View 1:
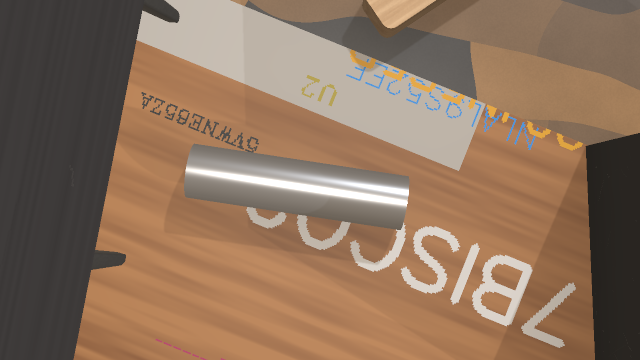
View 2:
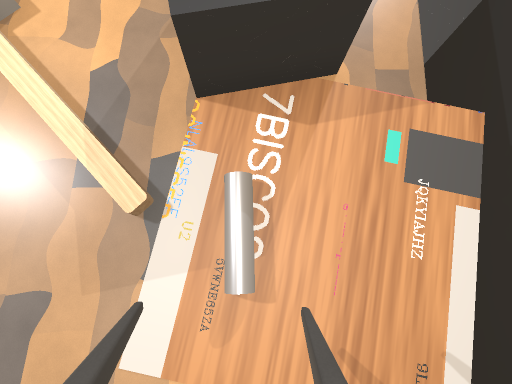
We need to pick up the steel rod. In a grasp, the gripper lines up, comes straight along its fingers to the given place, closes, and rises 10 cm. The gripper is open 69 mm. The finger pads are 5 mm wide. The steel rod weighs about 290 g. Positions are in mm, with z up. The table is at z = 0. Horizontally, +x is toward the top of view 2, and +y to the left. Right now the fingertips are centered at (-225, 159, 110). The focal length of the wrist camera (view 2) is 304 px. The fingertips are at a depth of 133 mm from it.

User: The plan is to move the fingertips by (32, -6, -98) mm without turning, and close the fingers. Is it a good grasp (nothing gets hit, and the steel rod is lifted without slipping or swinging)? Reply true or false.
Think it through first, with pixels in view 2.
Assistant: Open fingertips: (196, 242) and (285, 245)
Their height above the table: 12 mm
Way in: clear.
The fingers overlap it by 14 mm from their tips.
Width at the pads: 22 mm
Once gripped, the pads press on it about 5° from head-on.
Weight: about 290 g
Center of mass: (239, 231)
The pads can hold that.
Answer: true
